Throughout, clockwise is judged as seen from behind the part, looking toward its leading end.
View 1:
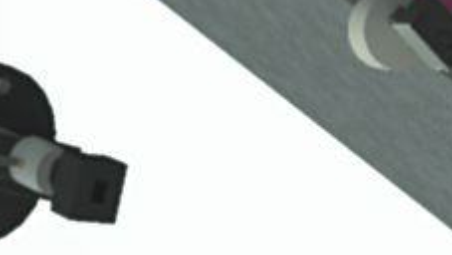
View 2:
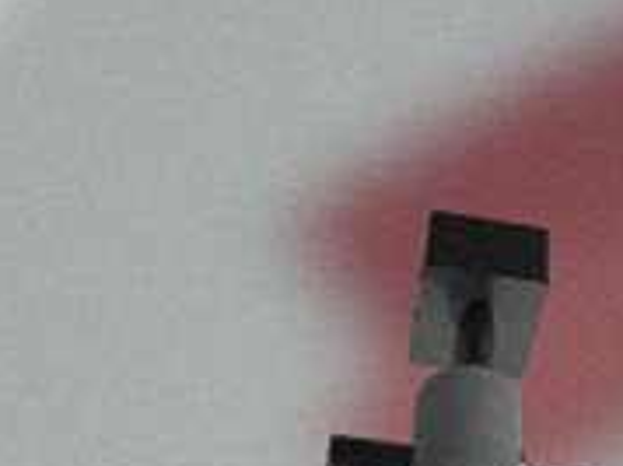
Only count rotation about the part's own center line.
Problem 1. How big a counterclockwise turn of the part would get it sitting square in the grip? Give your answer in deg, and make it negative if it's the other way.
+8
